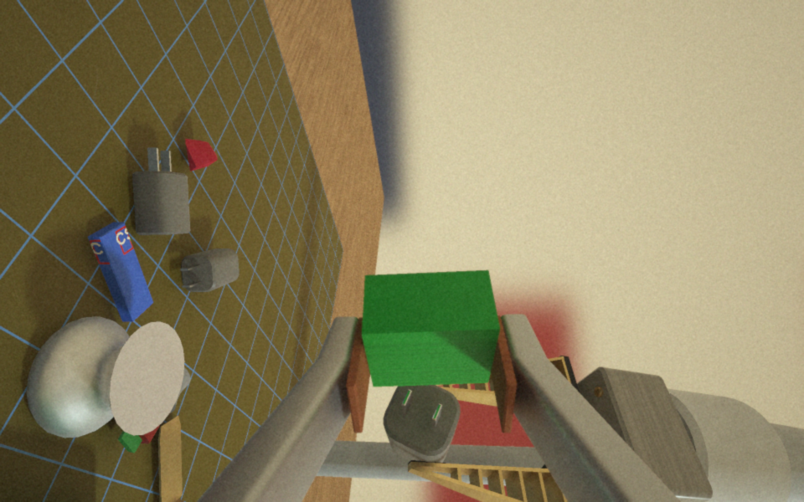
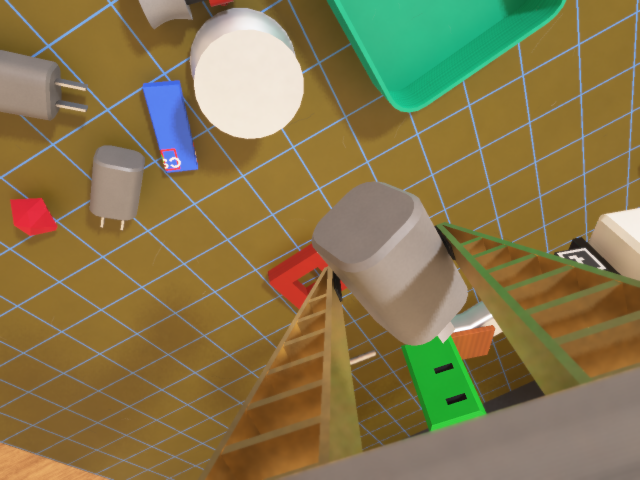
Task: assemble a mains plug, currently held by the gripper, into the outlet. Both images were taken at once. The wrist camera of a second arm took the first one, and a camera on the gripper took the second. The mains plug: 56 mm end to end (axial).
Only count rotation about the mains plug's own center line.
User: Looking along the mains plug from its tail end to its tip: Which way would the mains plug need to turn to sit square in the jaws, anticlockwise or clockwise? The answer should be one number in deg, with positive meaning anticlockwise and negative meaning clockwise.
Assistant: -27
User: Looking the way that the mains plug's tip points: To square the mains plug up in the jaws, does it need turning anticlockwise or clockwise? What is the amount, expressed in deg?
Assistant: Clockwise, 27°
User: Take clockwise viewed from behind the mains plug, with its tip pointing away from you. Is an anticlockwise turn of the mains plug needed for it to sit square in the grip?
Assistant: No
